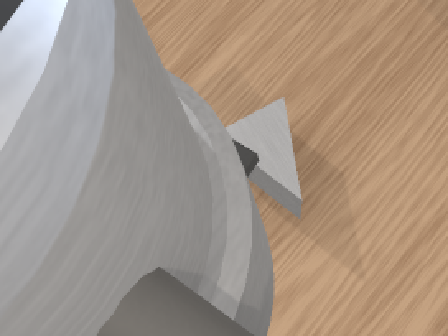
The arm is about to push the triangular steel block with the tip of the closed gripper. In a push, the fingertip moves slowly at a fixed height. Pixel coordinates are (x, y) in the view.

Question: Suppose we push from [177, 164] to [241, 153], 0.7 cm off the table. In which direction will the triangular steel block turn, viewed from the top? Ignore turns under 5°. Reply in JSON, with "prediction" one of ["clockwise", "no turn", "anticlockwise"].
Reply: {"prediction": "clockwise"}
